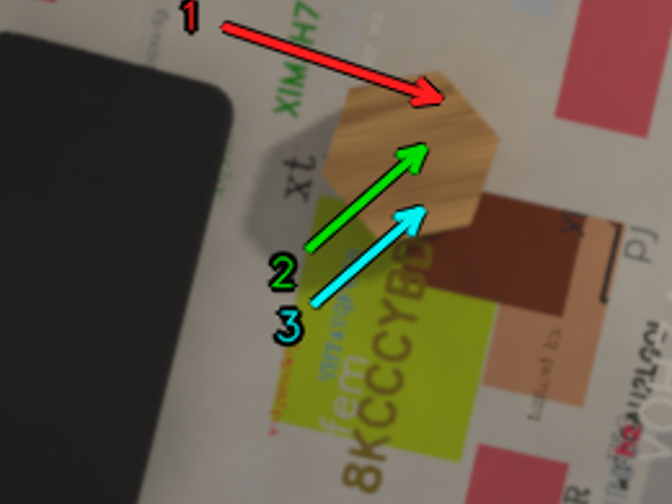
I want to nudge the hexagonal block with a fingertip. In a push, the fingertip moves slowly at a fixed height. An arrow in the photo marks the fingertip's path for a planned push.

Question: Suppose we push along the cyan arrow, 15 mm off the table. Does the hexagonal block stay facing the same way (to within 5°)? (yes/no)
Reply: no
